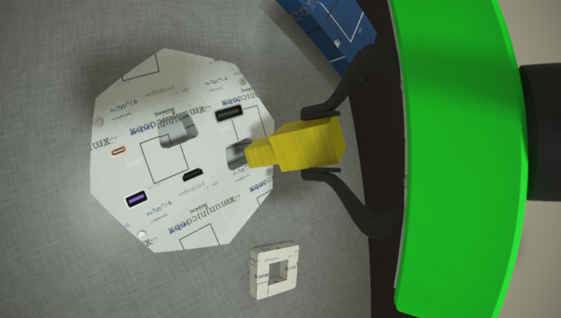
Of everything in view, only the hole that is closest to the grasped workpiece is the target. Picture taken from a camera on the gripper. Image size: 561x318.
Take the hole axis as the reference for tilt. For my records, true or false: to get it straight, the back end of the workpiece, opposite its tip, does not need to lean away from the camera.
True

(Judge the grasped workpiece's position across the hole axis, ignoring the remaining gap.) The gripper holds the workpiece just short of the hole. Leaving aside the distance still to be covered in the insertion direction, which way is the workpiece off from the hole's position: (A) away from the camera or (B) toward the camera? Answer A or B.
A

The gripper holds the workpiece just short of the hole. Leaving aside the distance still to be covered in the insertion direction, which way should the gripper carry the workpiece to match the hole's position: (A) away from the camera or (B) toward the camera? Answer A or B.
B

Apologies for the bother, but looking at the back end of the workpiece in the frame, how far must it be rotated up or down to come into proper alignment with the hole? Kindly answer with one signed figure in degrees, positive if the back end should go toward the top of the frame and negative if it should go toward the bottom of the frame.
-7°

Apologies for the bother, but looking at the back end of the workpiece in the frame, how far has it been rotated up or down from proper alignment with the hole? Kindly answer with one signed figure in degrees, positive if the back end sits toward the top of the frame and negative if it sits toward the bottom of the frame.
+7°

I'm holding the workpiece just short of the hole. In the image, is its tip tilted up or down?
Down

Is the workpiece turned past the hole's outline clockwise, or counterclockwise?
counterclockwise

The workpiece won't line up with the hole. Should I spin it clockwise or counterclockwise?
Spin it 7° clockwise.

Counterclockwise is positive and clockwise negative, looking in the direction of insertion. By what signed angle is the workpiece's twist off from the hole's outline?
+7°
